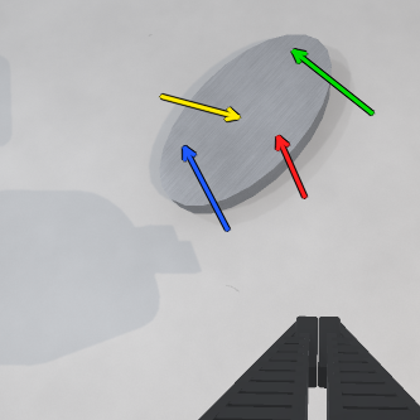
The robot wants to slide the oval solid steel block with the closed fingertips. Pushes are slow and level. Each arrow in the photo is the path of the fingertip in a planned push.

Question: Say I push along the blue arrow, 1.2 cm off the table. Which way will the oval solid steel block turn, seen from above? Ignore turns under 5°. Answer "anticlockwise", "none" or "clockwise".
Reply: clockwise
